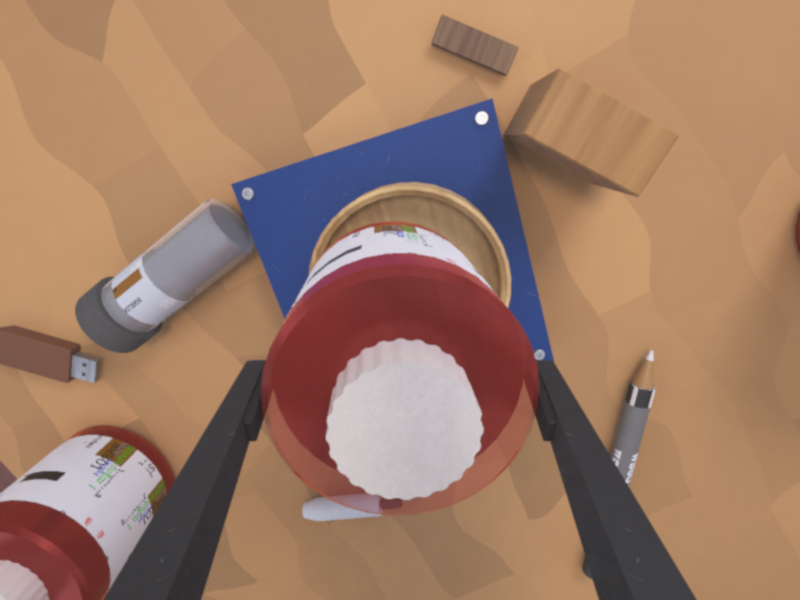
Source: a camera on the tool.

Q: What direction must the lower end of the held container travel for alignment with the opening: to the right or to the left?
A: right
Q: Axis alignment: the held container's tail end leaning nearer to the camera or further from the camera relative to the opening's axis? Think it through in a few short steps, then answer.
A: If it were straight, the held container would be seen about 20° from end-on
It's seen about 18° from end-on
Its tail end leans 20 - 18 = 2° nearer to the camera, so its leading end points further from the camera
Final answer: nearer
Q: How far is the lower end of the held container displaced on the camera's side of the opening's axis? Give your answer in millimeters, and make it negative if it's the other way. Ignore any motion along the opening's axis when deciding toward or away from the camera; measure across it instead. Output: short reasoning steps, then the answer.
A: Leading end at (392, 308), opening at (408, 289)
Gap along the axis ≈ 9.9 mm
Pushed straight in, it lands at (394, 299)
Its miss has a component of 12.8 px further from the camera
Scale that way ≈ 2.5 px/mm
Offset = 12.8 / 2.5 = 5.1 mm
Final answer: -5.1
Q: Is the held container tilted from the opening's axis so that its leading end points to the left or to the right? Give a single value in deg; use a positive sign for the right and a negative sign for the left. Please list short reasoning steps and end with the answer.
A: Leading end at (392, 308)
50 mm back along its center line: (398, 365)
If it were straight, that would be at (376, 369)
The difference has a component of 20.3 px to the right
At about 3.76 px/mm, that's 20.3 / 3.76 = 5.4 mm
Its tail end leans asin(5.4 / 50) = 6° that way, so its leading end points to the left
Final answer: -6
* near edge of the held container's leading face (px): (410, 228)
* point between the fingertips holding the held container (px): (400, 367)
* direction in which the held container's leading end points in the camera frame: [-0.04, -0.29, 0.96]
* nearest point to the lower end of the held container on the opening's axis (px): (406, 297)
